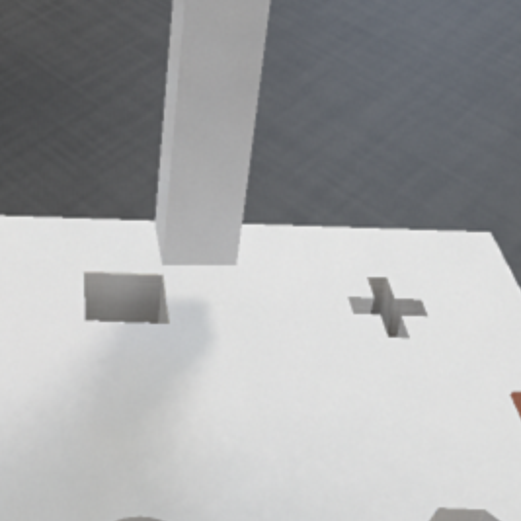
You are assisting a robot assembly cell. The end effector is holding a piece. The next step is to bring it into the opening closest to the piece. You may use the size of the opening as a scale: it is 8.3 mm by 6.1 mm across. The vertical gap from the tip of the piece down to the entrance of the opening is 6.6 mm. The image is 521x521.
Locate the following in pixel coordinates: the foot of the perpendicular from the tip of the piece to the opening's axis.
x=128, y=248

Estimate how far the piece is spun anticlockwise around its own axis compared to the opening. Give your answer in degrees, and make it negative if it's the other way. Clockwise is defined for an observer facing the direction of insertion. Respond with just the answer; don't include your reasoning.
2.6

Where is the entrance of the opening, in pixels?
x=124, y=296

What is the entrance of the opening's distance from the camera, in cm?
11.3 cm

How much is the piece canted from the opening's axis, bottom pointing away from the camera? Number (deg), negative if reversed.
0.0

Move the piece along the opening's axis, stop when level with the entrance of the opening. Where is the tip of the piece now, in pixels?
x=189, y=297

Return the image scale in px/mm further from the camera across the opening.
7.9

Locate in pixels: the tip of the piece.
x=194, y=248

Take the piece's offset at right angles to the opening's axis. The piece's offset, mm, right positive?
6.5 mm

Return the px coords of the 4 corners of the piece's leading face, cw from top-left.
x=159, y=233, x=222, y=233, x=230, y=265, x=165, y=265

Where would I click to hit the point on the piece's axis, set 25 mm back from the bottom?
x=216, y=39
